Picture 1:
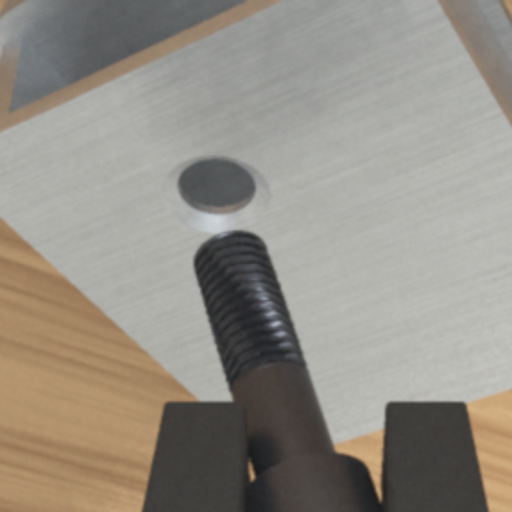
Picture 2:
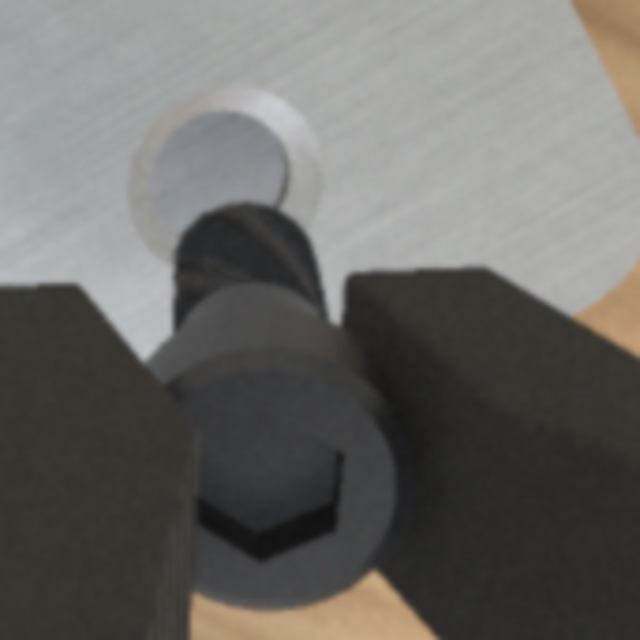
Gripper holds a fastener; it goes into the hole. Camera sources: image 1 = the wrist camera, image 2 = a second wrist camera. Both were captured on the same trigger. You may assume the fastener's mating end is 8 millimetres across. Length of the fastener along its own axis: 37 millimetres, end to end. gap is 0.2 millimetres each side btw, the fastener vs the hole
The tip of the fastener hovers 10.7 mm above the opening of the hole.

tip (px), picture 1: [229, 255]
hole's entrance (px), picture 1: [216, 195]
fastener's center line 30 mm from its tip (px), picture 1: [305, 496]
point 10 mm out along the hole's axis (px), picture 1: [212, 265]
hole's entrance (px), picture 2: [225, 183]
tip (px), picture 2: [244, 266]
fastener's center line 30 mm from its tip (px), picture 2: [261, 433]
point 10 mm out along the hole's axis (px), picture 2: [276, 223]
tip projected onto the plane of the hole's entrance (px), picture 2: [191, 222]
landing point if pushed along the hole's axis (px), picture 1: [233, 180]
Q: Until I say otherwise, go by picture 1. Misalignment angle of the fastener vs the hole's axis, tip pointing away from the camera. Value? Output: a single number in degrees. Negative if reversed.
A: +1.8
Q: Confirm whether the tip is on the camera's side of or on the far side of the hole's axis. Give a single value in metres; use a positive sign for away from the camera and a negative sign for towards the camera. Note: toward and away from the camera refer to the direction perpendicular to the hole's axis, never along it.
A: -0.0024
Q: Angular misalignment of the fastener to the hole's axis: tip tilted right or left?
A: left
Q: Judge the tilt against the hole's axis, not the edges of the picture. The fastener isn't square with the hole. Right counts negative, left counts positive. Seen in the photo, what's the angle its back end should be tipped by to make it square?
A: 14.9°
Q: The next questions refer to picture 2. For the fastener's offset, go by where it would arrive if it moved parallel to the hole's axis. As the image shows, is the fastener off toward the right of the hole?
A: No
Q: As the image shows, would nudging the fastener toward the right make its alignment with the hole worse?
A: No
